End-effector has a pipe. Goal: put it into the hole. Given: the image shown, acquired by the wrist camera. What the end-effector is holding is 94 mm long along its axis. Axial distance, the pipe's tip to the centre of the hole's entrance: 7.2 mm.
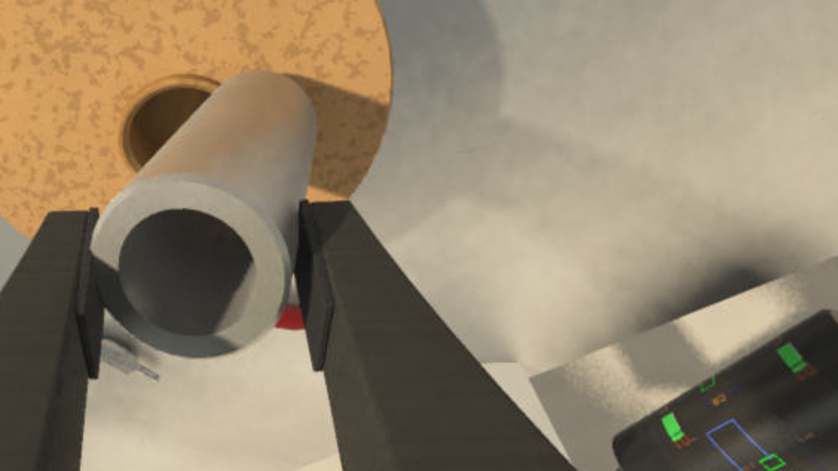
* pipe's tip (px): (258, 129)
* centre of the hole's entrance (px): (184, 141)
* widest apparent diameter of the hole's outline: 111 px
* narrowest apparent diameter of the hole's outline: 96 px
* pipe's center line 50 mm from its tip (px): (230, 185)
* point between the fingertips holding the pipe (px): (199, 237)
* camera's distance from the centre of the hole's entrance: 19.9 cm
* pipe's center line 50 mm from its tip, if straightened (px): (281, 243)
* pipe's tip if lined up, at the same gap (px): (185, 155)
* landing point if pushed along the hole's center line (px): (256, 116)
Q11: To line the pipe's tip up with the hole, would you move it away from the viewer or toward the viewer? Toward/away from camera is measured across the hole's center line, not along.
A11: away
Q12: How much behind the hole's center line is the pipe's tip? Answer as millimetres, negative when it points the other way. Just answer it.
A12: -5.4
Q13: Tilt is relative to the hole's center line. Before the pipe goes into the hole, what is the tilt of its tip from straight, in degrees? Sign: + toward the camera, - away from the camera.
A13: -18°
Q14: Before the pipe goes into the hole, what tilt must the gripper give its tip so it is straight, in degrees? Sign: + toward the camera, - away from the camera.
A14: +18°
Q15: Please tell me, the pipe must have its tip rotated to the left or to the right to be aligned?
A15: To the left.
